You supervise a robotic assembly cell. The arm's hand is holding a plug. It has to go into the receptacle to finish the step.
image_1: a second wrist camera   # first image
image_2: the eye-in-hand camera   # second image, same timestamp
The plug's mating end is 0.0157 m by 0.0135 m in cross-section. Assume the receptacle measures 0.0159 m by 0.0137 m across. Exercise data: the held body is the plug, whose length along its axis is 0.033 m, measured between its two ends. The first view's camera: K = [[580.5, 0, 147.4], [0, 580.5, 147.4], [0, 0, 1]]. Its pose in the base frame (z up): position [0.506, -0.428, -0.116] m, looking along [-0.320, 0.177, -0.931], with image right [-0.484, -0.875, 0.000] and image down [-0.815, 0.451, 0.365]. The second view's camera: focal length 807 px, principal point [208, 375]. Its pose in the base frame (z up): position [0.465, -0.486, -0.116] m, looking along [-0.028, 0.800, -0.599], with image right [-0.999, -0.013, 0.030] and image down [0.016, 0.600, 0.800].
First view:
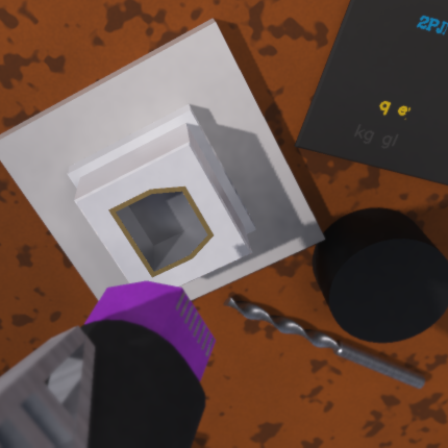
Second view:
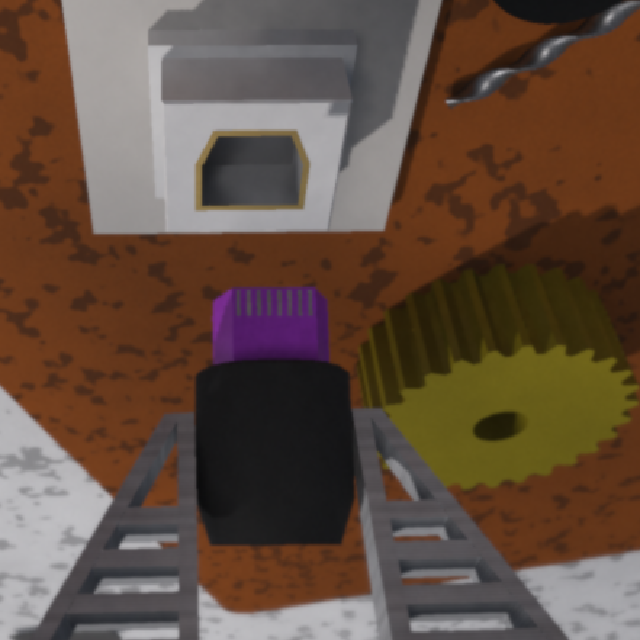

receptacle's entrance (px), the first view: [164, 228]
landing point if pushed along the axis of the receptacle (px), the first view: [161, 234]
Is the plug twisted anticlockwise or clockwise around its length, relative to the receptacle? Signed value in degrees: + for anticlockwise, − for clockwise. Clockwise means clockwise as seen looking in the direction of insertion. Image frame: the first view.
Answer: 0.6
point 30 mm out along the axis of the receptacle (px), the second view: [265, 314]
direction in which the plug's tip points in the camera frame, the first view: [0.38, -0.51, 0.77]
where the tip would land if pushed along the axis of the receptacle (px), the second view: [257, 178]
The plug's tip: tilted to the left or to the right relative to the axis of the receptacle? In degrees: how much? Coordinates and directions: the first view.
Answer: right, 22.8°
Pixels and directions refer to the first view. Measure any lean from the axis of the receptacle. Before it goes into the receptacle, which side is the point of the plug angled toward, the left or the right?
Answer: It's angled toward the right.
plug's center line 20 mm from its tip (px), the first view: [110, 428]
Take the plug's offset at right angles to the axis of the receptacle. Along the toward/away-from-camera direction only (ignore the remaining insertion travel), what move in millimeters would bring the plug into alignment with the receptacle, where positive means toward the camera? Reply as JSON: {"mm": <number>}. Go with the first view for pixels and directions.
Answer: {"mm": 1.4}
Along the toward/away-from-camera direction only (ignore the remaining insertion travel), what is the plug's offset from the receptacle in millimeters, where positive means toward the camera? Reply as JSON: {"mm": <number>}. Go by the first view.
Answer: {"mm": -1.4}
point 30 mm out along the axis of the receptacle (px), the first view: [170, 325]
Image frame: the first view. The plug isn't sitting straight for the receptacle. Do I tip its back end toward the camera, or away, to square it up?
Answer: Toward
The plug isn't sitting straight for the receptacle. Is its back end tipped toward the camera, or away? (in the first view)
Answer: Away
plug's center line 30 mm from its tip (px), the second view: [274, 518]
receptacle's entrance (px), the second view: [252, 172]
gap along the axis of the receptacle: 26.3 mm
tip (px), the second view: [269, 301]
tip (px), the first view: [164, 317]
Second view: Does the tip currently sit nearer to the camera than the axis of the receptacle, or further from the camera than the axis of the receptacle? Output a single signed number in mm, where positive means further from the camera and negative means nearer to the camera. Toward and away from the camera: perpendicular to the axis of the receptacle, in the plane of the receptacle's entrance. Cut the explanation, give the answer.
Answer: 1.5
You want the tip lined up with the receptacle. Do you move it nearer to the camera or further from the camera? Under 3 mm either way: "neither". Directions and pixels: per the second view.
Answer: neither
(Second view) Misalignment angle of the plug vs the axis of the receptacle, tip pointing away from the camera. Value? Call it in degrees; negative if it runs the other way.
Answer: -24.8
